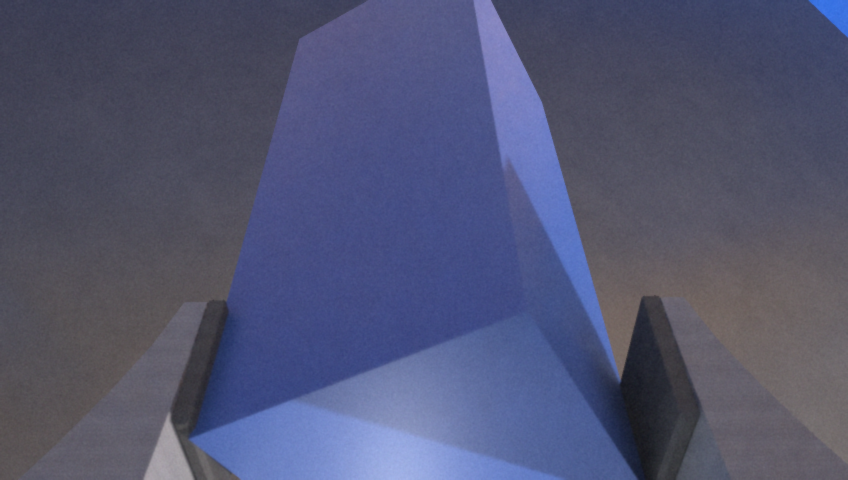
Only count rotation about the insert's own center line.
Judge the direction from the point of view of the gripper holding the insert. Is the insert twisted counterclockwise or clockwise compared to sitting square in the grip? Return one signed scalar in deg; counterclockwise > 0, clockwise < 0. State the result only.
27.8
